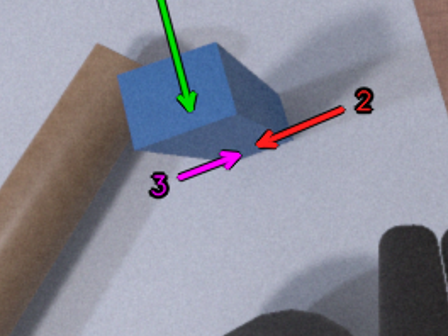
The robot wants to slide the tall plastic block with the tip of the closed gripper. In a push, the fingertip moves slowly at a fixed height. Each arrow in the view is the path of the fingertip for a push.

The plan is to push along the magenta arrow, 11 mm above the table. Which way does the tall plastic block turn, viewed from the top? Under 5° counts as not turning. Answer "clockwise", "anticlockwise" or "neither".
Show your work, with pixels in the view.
The push goes from (180, 177) to (237, 155).
In the view, it goes mostly right.
The center of mass is at (225, 115). Projected to the push's height, it's at (249, 125).
The push's line passes below the center of mass.
Pushing right, below the center of mass, turns it counterclockwise.
Answer: anticlockwise
